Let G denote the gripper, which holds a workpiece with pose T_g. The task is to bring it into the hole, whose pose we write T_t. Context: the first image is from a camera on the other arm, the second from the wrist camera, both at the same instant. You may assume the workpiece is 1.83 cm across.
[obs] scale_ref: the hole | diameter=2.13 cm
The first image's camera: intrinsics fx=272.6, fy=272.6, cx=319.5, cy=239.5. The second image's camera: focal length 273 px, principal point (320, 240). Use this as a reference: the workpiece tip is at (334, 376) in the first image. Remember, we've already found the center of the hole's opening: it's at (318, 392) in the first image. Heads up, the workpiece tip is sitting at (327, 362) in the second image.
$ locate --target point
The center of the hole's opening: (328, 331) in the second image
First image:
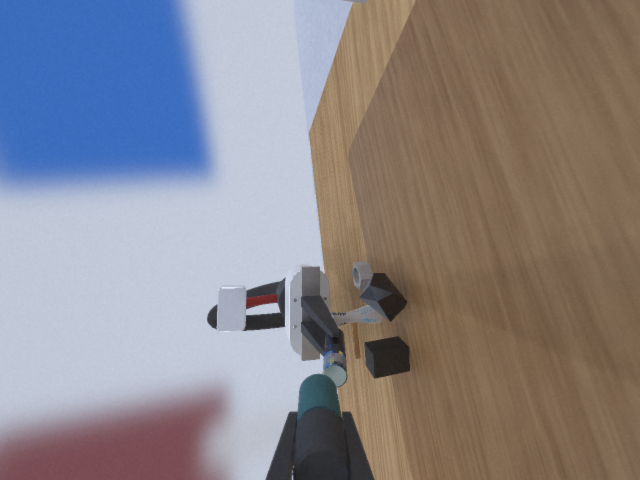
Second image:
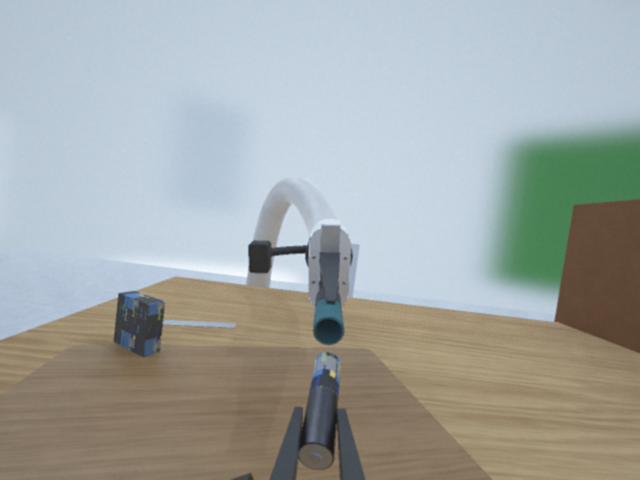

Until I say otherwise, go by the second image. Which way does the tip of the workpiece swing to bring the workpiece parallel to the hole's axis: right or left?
left
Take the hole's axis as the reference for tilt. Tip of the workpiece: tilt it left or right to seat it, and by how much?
Left by 6°
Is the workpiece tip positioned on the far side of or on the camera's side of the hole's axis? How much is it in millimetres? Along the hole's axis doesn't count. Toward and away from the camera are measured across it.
far side, 13 mm
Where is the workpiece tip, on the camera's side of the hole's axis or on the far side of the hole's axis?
far side
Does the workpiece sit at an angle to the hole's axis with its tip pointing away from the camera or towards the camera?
towards
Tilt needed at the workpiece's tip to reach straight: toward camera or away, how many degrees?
Away, 5°
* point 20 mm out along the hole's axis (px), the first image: (317, 377)
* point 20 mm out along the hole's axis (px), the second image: (328, 346)
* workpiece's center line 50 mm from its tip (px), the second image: (319, 428)
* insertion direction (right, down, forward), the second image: [0.02, -0.20, 0.98]
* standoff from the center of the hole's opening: 20 mm
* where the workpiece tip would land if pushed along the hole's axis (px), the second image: (327, 346)
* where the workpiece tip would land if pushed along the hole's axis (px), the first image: (337, 391)
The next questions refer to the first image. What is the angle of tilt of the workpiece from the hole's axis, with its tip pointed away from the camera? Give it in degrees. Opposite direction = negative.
+5
